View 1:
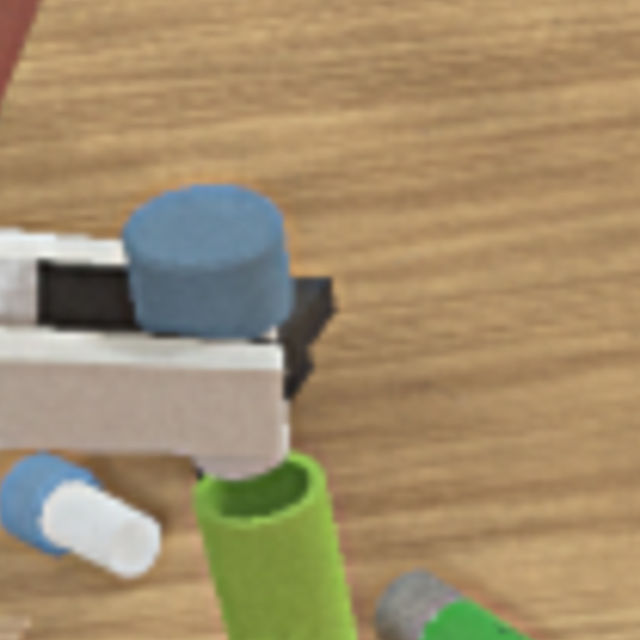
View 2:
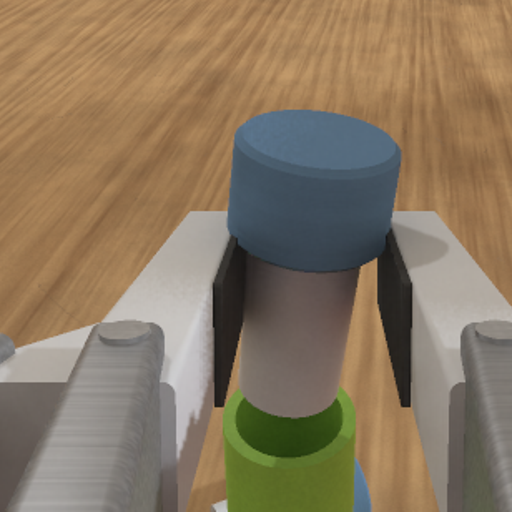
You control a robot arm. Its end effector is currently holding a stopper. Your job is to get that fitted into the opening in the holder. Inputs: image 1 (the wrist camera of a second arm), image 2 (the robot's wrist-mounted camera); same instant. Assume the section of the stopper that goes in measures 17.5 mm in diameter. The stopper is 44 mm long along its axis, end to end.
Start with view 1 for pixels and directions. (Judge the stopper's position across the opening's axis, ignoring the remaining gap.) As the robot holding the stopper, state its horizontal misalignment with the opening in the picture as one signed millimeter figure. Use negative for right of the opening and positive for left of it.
+1.4 mm

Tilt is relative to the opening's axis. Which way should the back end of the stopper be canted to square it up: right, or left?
It should be canted left.

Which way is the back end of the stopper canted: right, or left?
It's canted right.

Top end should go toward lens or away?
away

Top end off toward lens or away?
toward
